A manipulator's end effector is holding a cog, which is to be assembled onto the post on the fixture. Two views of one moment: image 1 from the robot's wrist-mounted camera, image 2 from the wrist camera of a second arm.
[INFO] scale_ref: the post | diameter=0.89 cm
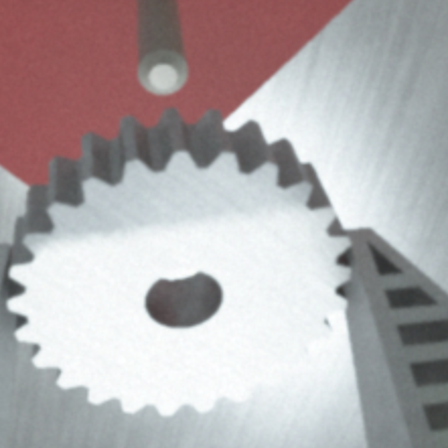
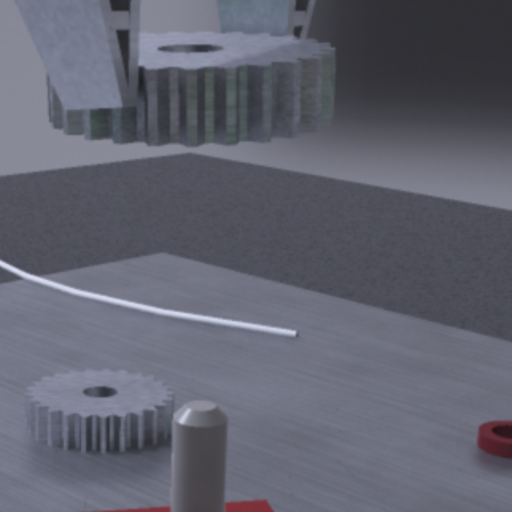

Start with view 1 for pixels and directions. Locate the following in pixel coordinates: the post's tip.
[163, 77]
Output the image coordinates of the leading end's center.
[175, 249]
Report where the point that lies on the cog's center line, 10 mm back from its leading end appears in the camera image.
[183, 299]
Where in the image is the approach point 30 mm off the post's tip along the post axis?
[170, 168]
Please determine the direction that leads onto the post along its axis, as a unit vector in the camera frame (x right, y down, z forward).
[0.00, -0.41, 0.91]
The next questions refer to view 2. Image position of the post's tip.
[201, 405]
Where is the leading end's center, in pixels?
[191, 118]
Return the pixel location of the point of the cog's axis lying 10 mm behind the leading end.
[190, 49]
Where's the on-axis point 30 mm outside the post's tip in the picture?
[206, 220]
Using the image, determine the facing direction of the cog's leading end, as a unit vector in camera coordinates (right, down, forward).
[0.01, 0.92, 0.39]
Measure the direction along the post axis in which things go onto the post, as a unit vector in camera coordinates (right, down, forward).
[-0.03, 0.94, 0.34]
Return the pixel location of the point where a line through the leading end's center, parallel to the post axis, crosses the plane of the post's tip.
[183, 401]
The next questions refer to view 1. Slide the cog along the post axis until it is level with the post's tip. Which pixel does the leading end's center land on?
[163, 94]
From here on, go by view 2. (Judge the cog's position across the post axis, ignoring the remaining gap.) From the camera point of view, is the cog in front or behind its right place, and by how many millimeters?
Behind, 1.9 mm
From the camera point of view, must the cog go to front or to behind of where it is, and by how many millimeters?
To front, 1.9 mm
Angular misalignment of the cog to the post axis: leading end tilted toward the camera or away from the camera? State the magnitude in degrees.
Away, 3°
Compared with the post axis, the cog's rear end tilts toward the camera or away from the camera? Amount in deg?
Toward, 3°
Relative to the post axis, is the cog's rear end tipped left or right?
Left
